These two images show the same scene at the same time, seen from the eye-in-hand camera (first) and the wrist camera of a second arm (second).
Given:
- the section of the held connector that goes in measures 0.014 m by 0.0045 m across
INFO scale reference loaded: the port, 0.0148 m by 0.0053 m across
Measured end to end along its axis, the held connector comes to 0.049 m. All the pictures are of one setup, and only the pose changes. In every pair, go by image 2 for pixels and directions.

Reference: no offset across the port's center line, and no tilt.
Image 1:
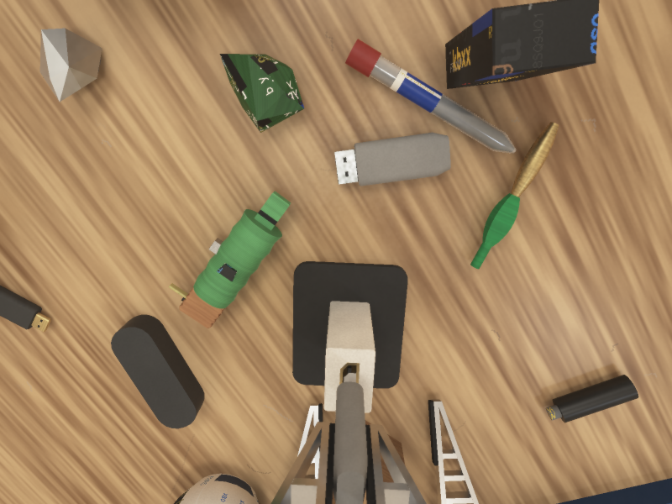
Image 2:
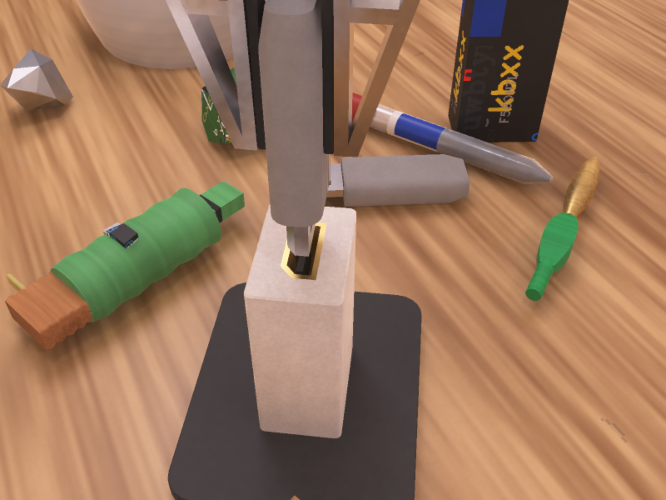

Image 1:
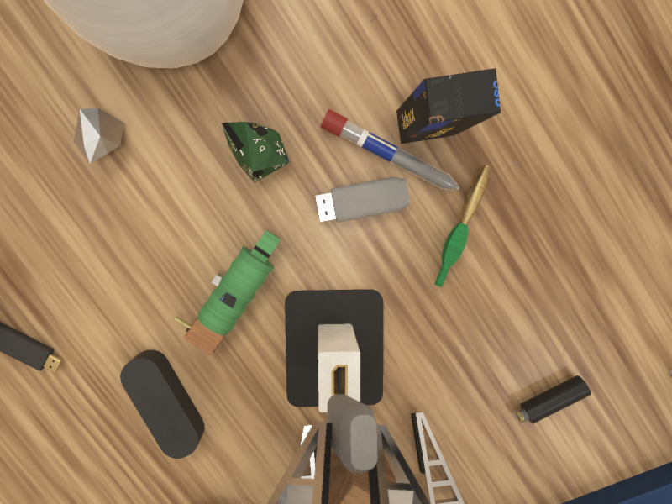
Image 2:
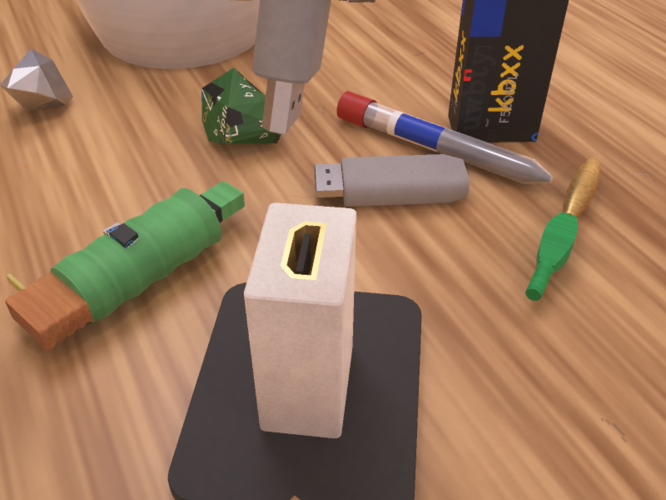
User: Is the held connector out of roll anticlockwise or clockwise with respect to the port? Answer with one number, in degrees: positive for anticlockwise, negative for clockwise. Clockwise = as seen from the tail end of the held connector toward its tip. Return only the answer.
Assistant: -2

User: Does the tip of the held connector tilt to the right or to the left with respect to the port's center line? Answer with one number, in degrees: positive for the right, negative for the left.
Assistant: -10

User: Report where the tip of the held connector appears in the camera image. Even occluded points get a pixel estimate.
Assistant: (280, 122)

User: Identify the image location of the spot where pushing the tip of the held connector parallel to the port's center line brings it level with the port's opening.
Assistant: (287, 250)

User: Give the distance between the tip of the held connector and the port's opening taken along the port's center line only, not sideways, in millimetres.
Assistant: 30.6 mm

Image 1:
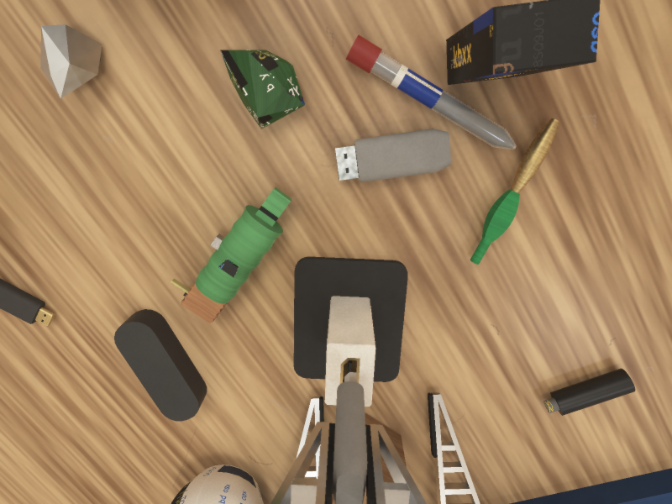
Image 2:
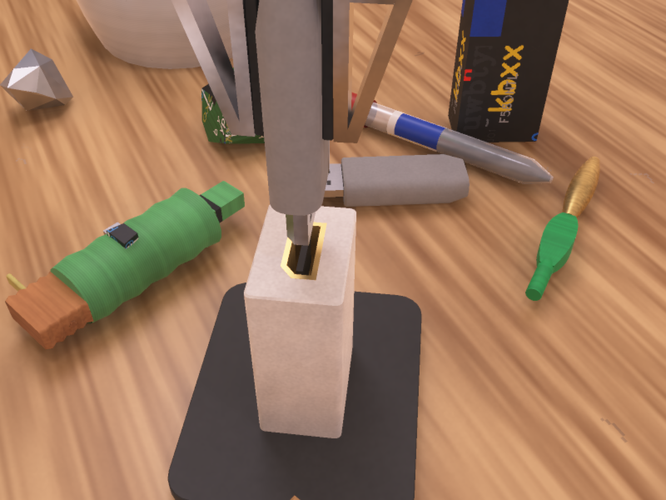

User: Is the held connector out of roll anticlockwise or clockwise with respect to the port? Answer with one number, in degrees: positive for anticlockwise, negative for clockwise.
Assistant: 0

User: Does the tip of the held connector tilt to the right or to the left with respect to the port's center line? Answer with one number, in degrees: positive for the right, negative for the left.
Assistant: 0

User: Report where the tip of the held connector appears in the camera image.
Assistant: (302, 221)

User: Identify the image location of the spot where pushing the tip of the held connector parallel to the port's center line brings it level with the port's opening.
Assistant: (303, 249)

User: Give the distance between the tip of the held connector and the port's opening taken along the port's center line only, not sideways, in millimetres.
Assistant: 7.4 mm
